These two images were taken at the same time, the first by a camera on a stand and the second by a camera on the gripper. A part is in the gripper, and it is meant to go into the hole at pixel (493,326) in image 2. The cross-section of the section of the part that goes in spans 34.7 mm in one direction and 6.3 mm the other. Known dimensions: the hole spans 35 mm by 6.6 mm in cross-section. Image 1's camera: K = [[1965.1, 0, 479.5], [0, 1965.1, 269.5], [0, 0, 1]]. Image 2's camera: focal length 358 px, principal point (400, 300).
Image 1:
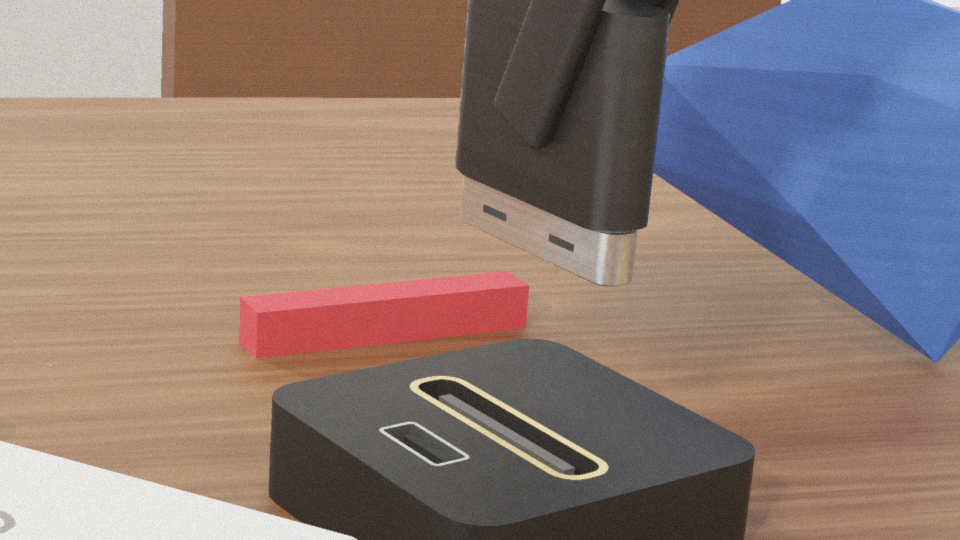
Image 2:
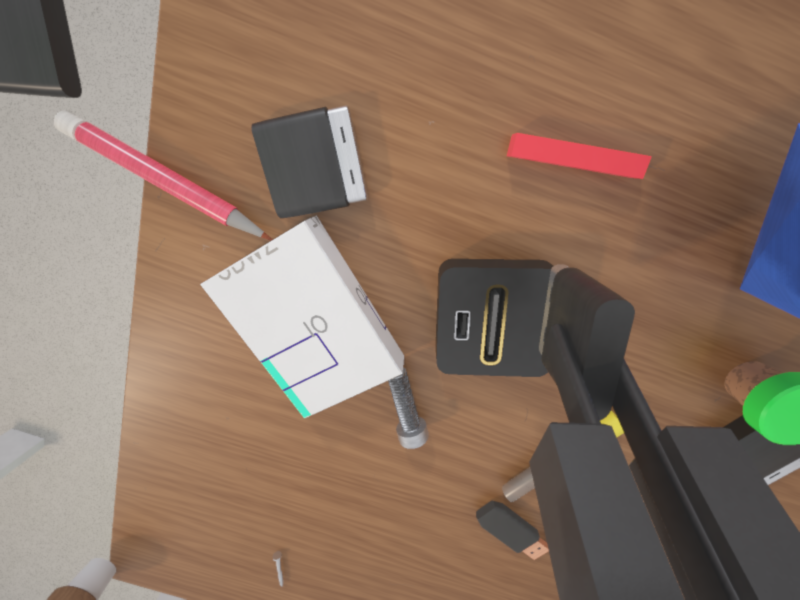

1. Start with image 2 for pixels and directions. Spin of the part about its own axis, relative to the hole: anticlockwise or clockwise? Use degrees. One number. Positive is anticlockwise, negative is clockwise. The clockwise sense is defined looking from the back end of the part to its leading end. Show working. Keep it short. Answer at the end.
Across its leading end, its midline runs from (546, 353) to (560, 264)
Matched to the hole, that would run from (546, 353) to (560, 264)
So it's rolled about 0°
Answer: 0

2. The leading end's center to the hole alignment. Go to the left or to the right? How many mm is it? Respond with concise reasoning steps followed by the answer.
Leading end at (553, 311), hole at (493, 326)
Gap along the axis ≈ 18.1 mm
Pushed straight in, it lands at (537, 294)
Its miss has a component of 39.8 px to the right
Scale that way ≈ 2.45 px/mm
Offset = 39.8 / 2.45 = 16.2 mm
Answer: Left, 16.2 mm

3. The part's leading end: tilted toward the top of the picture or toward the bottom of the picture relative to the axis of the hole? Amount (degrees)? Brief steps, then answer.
Leading end at (553, 311)
30 mm back along its center line: (591, 351)
If it were straight, that would be at (589, 352)
The difference has a component of 0.3 px toward the top of the picture
At about 3.22 px/mm, that's 0.3 / 3.22 = 0.1 mm
Its back end leans asin(0.1 / 30) = 0° that way
Answer: 0 degrees

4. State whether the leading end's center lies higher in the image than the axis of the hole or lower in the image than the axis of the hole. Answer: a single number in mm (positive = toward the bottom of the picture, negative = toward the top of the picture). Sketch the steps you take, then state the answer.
Leading end at (553, 311), hole at (493, 326)
Gap along the axis ≈ 18.1 mm
Pushed straight in, it lands at (537, 294)
Its miss has a component of 33.5 px toward the top of the picture
Scale that way ≈ 2.24 px/mm
Offset = 33.5 / 2.24 = 15.0 mm
Answer: -15.0
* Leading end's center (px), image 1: (542, 249)
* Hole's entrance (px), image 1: (505, 425)
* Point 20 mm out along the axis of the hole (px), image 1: (516, 284)
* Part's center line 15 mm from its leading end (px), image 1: (552, 147)
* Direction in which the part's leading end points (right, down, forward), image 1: [-0.08, 0.95, 0.31]
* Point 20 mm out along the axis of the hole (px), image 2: (504, 349)
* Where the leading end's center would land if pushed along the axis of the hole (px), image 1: (532, 368)
